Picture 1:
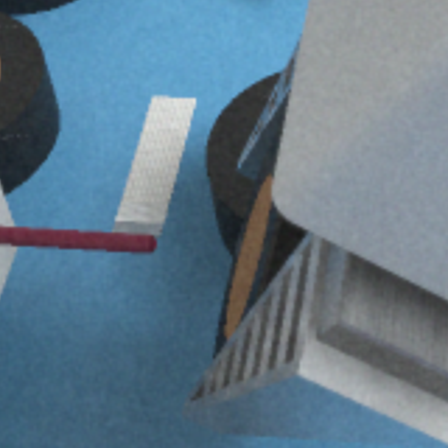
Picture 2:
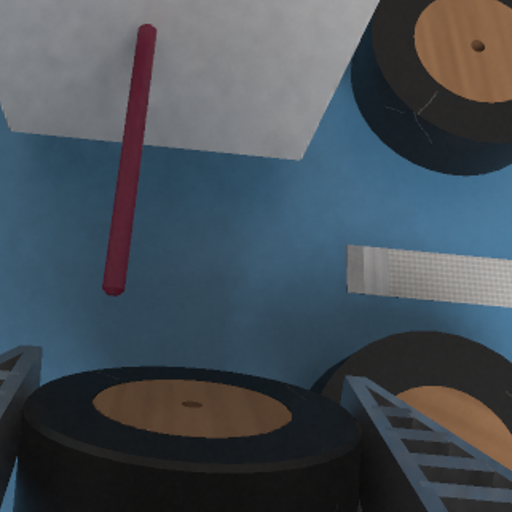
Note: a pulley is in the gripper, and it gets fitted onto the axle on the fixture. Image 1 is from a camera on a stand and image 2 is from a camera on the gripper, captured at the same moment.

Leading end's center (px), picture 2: (192, 404)
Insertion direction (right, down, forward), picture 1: [-0.99, -0.04, 0.13]
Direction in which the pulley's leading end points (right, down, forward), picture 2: [0.07, -0.99, 0.10]
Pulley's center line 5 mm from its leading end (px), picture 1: (274, 262)
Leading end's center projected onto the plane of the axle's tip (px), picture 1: (187, 252)
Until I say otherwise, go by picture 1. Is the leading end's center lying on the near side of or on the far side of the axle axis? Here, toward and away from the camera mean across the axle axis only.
Far side
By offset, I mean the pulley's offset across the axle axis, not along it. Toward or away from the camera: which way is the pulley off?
Away from the camera
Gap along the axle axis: 12 mm
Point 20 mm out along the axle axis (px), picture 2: (92, 449)
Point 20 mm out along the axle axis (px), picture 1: (272, 251)
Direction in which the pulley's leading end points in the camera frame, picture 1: [-0.95, -0.27, -0.14]
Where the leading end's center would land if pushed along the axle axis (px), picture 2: (198, 329)
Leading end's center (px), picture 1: (248, 256)
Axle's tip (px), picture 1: (155, 244)
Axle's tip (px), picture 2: (112, 294)
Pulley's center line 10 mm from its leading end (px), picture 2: (187, 470)
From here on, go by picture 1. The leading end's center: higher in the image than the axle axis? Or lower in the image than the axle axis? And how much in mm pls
1 mm lower
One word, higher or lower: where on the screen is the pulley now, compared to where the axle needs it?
lower
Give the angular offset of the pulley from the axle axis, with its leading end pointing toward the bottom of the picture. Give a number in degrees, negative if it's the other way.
-11
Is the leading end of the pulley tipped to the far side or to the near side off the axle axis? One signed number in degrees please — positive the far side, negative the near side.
-17
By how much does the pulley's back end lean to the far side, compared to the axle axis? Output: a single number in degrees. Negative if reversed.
17
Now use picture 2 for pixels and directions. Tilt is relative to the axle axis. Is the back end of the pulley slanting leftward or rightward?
It slants rightward.
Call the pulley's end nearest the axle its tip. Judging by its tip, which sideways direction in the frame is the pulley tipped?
Left
